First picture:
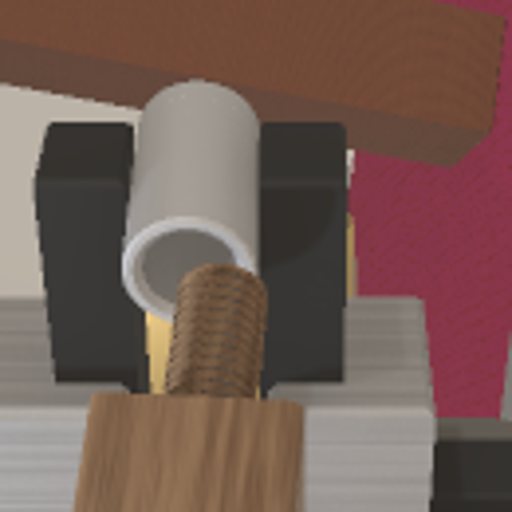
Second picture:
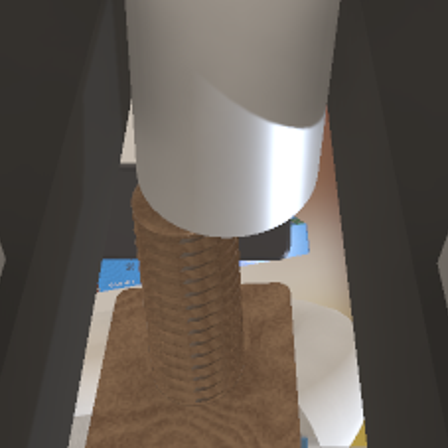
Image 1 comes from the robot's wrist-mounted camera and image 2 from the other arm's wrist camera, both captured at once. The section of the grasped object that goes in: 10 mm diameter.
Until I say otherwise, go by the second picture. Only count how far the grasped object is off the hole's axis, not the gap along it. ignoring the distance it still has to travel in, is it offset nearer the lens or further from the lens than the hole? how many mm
further from the lens, 3 mm
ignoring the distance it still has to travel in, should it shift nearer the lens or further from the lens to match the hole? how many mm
nearer the lens, 3 mm
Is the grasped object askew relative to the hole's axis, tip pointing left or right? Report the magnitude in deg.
left, 3 deg
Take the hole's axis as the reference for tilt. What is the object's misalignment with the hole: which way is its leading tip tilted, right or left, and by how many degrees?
Left, 3 degrees
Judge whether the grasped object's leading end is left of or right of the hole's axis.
left
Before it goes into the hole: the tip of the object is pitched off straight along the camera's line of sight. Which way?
Away from the lens
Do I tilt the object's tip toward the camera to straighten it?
Yes.
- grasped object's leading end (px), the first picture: (223, 293)
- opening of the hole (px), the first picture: (189, 274)
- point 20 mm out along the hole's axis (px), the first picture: (181, 395)
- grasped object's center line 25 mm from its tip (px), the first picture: (199, 478)
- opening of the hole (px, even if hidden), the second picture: (228, 164)
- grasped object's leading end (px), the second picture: (183, 192)
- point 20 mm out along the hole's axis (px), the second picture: (223, 307)
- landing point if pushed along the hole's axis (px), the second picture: (182, 139)
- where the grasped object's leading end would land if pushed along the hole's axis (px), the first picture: (224, 254)
